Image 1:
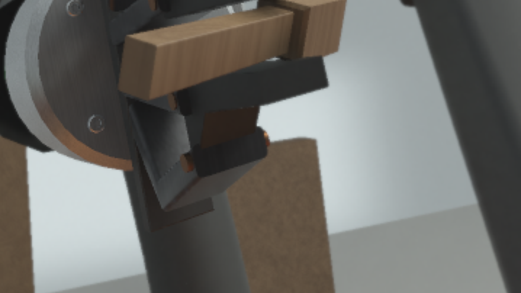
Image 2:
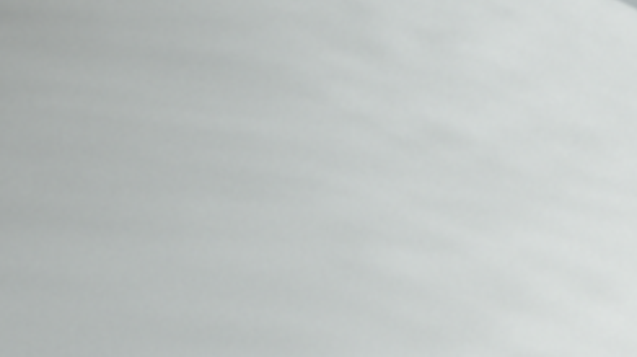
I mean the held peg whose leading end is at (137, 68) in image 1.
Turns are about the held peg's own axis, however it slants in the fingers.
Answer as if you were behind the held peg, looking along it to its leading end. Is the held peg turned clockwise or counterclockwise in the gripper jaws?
Counterclockwise
